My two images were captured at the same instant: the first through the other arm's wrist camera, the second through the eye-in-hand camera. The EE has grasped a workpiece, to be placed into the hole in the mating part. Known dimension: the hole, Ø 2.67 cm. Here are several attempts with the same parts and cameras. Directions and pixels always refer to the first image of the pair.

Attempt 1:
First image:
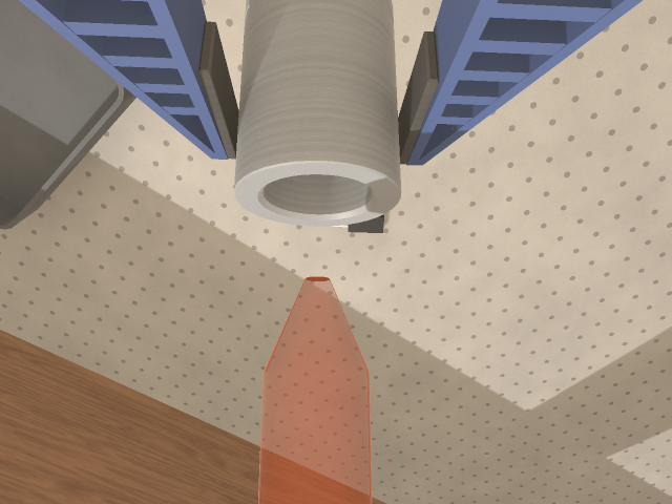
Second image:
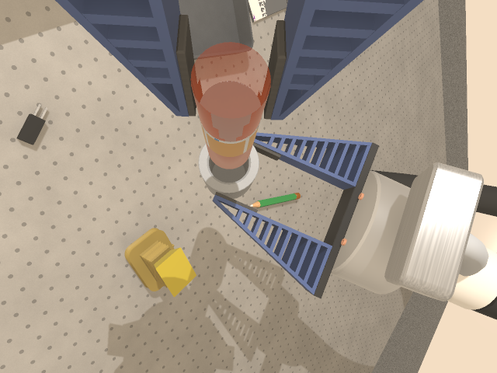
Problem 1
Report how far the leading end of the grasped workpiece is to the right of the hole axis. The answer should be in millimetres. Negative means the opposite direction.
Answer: 0.0
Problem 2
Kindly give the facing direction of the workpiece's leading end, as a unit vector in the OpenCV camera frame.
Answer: [0.00, -0.96, 0.27]

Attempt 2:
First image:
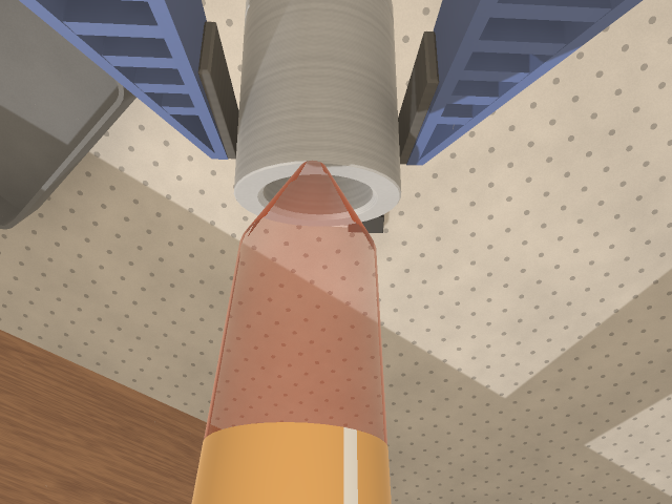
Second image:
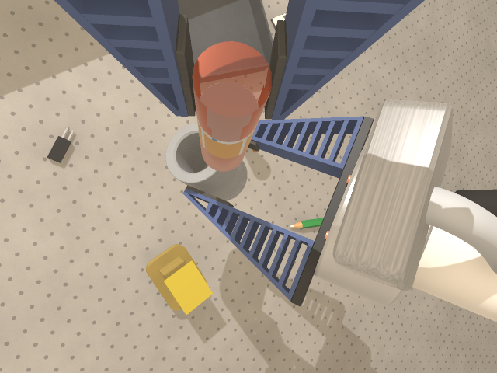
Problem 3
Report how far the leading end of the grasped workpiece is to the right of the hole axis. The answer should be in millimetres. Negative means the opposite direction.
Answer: -1.1
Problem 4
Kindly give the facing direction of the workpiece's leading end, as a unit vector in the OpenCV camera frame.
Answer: [0.01, -0.79, 0.61]
